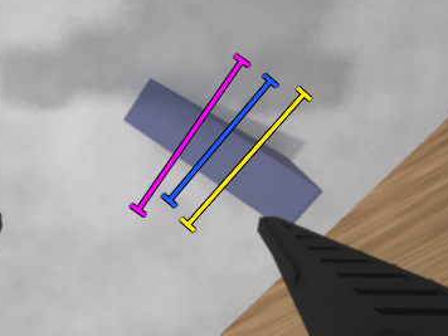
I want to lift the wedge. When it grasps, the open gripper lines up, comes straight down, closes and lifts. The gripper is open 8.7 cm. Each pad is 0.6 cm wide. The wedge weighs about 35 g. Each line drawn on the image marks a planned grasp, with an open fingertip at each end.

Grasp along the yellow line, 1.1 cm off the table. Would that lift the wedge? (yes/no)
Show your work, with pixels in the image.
Open fingertips: (187, 224) and (304, 93)
Way in: clear.
The fingers overlap it by 1.5 cm from their tips.
Width at the pads: 2.4 cm
Once gripped, the pads press on it head-on.
Weight: about 35 g
Center of mass: (233, 158), 0.6 cm horizontally from the middle of where it's gripped
The pads can hold that.
Answer: yes
